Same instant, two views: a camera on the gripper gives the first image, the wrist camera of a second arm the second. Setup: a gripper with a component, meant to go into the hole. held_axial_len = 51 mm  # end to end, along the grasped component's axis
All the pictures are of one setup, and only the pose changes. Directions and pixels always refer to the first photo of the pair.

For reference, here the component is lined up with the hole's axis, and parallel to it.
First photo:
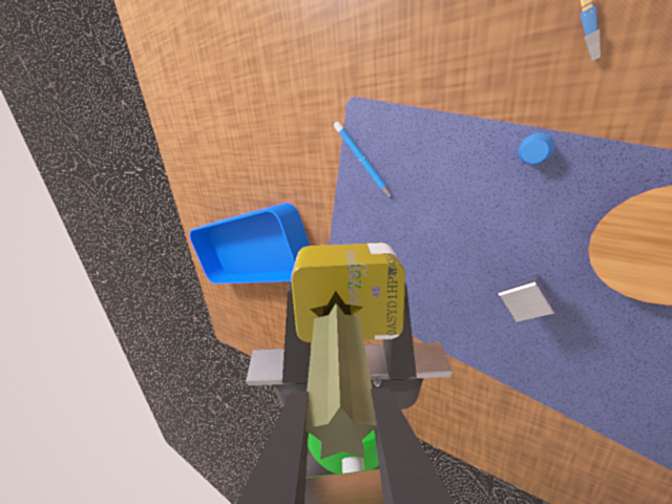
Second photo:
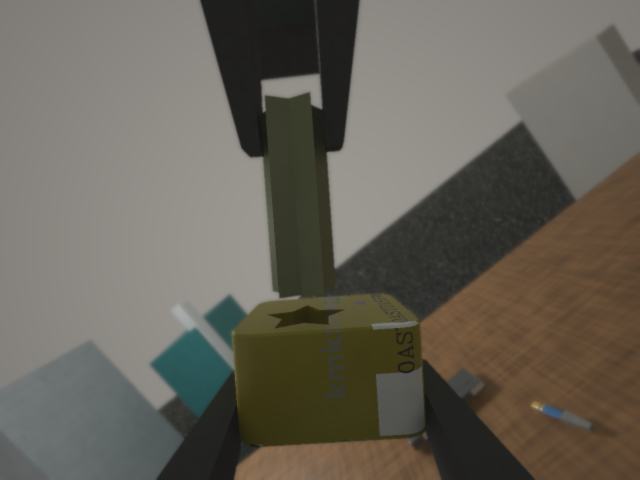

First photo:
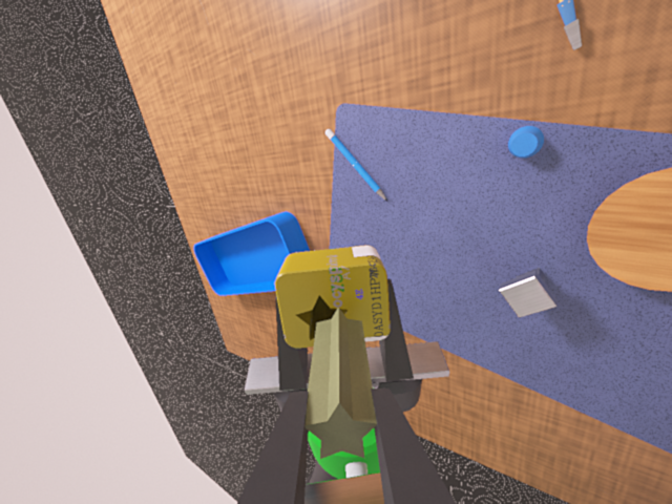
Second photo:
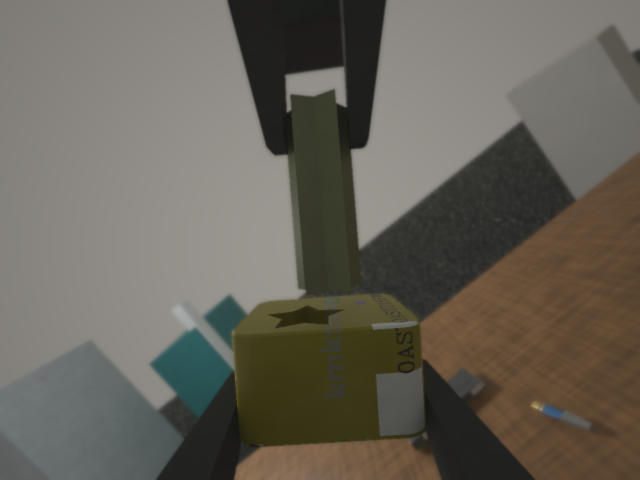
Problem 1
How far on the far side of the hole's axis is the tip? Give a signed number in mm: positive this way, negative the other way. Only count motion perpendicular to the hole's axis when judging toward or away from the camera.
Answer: -0.4

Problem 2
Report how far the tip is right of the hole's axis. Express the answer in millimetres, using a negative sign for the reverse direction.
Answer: 7.3

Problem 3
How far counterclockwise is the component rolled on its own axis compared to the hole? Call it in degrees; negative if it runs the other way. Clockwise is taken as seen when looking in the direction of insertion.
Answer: -3.4
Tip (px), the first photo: (339, 328)
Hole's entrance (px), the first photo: (322, 319)

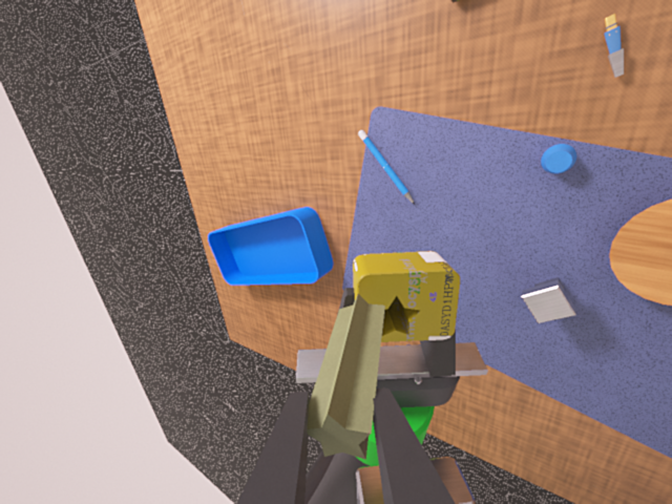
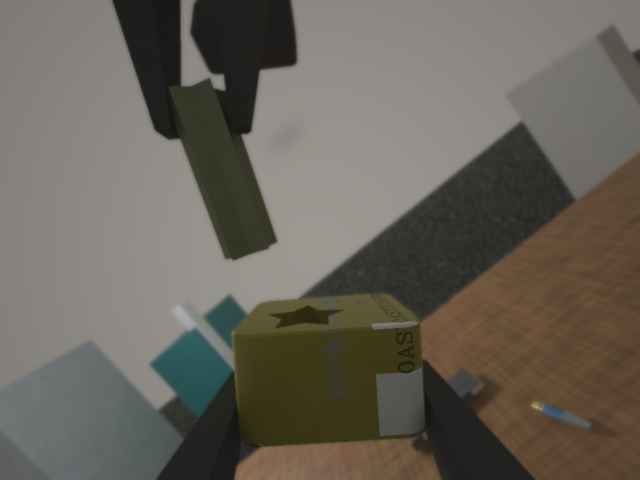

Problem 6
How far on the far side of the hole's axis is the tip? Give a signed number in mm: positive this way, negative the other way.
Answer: -18.5

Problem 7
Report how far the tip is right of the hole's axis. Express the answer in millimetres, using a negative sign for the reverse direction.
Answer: -12.9

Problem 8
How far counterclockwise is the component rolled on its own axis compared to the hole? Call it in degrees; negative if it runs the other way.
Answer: 11.7
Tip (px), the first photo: (363, 313)
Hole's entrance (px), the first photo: (395, 318)

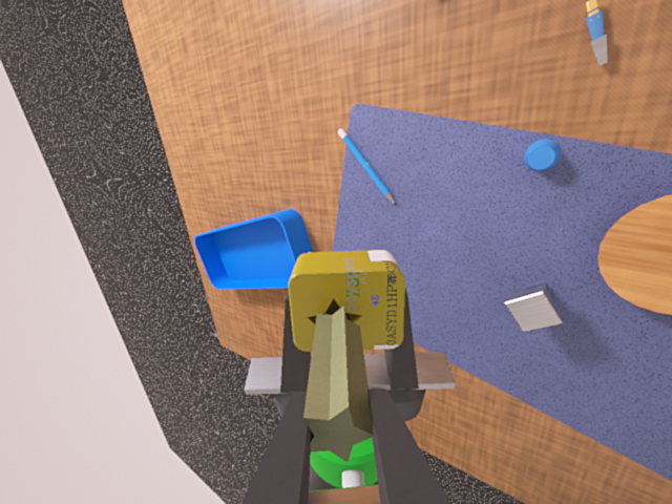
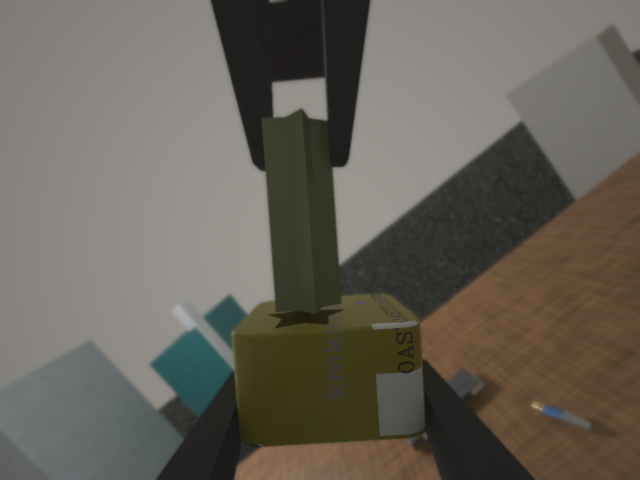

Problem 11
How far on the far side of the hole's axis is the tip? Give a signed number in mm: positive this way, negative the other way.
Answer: -0.8

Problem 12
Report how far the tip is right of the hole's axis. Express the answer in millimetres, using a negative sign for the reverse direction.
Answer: 0.7

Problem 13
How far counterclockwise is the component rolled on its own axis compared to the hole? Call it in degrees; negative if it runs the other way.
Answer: -20.3
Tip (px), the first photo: (336, 326)
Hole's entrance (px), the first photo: (334, 324)

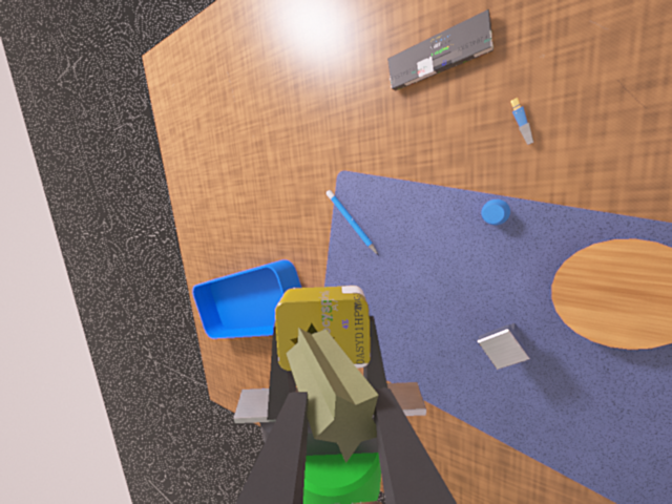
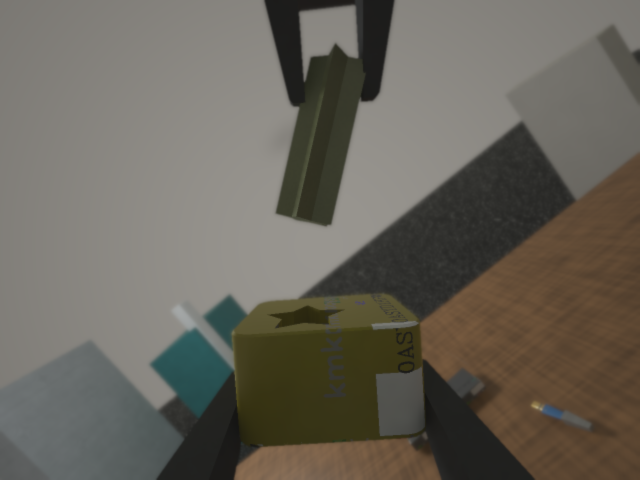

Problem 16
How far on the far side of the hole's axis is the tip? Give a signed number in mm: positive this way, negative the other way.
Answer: -11.7

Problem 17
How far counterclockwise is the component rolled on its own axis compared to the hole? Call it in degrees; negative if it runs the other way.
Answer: 23.5
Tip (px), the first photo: (309, 347)
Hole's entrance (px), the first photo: (312, 345)
